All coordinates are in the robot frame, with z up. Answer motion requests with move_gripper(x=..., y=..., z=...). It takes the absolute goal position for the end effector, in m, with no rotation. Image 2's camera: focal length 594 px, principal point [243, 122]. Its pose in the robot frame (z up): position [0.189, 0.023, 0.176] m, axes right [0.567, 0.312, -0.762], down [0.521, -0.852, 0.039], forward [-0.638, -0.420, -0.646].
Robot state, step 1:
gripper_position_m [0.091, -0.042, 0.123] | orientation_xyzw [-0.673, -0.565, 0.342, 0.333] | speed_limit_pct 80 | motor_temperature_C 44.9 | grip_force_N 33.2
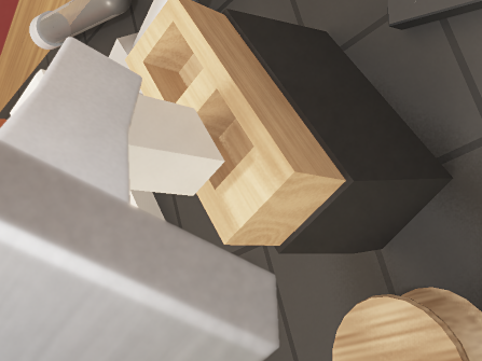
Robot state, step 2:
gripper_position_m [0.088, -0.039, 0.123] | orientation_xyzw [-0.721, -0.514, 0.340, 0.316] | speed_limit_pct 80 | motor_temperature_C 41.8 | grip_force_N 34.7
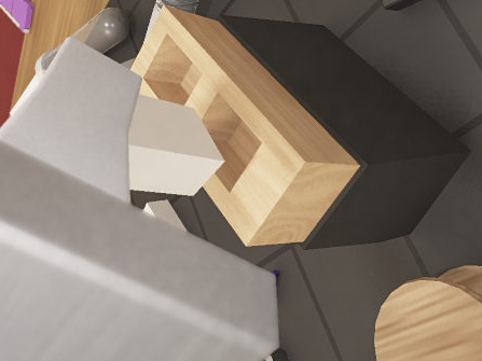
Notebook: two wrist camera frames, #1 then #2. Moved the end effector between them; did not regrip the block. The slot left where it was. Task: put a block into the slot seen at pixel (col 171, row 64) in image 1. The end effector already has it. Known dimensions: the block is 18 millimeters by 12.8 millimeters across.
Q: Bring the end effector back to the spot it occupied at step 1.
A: move_gripper(x=0.091, y=-0.042, z=0.123)
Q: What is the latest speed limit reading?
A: 80%
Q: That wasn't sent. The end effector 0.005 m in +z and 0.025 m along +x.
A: move_gripper(x=0.113, y=-0.039, z=0.128)
